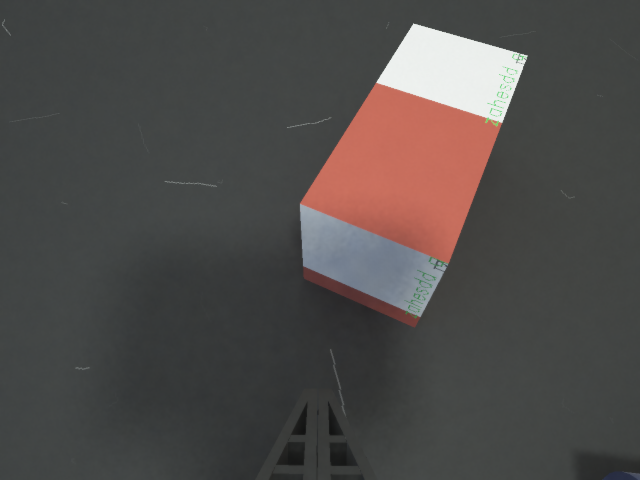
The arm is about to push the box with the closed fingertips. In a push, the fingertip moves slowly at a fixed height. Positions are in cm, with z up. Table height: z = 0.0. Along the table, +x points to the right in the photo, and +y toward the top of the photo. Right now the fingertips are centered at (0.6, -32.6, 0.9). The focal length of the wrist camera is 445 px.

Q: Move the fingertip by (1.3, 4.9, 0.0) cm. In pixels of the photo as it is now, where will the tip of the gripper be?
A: (367, 224)

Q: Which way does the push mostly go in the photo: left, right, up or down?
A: up

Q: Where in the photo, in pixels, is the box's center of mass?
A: (414, 168)

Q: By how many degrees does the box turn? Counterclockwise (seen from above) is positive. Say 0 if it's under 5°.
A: -8
